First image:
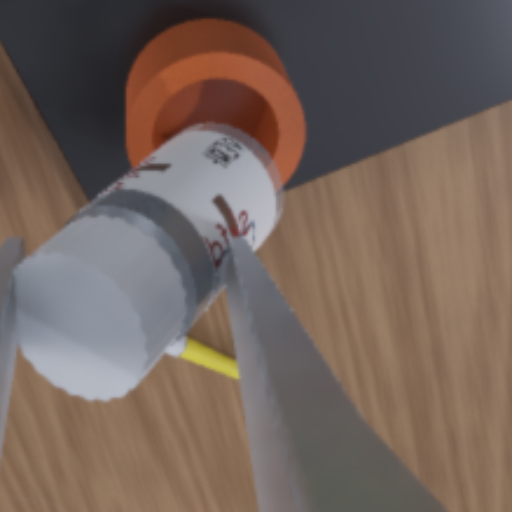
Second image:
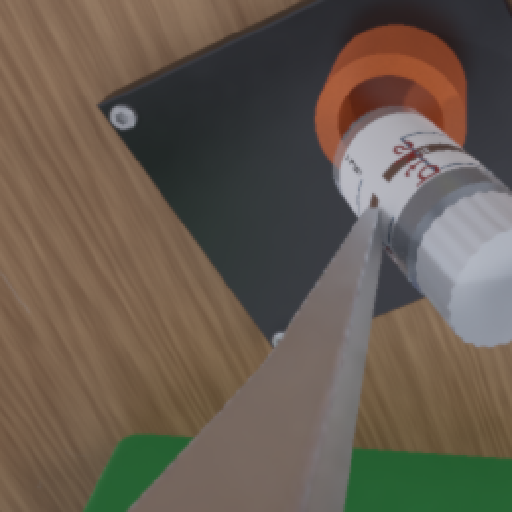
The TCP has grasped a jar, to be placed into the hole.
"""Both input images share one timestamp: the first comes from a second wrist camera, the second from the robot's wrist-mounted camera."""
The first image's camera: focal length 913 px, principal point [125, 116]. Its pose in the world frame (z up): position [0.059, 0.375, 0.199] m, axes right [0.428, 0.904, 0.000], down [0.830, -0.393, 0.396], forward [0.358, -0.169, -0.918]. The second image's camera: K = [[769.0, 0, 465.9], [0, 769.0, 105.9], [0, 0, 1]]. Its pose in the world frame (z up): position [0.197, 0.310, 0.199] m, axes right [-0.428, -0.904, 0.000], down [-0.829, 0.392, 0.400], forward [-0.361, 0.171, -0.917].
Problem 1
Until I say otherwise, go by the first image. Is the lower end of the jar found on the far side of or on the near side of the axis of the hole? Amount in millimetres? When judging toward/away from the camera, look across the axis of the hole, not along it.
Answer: Far side, 1.0 mm

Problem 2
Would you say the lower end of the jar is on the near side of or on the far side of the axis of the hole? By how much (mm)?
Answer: Far side, 1.0 mm

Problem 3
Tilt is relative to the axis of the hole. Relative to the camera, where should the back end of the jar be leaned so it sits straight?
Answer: Away from the camera

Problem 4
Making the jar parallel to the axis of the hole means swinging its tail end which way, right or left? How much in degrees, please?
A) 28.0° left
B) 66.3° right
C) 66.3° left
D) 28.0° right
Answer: D

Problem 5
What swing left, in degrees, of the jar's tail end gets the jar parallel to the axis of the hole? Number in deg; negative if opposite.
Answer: -28.0
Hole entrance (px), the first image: [215, 137]
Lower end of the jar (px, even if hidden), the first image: [224, 181]
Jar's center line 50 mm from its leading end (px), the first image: [80, 320]
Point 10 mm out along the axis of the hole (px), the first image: [220, 159]
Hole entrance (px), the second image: [390, 124]
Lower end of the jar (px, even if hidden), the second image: [382, 154]
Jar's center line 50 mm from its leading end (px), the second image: [504, 280]
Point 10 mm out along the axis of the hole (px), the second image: [386, 143]
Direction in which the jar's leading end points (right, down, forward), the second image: [-0.49, -0.37, 0.79]
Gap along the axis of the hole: 17.4 mm
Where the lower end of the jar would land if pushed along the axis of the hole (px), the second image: [390, 121]
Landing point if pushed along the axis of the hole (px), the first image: [216, 141]
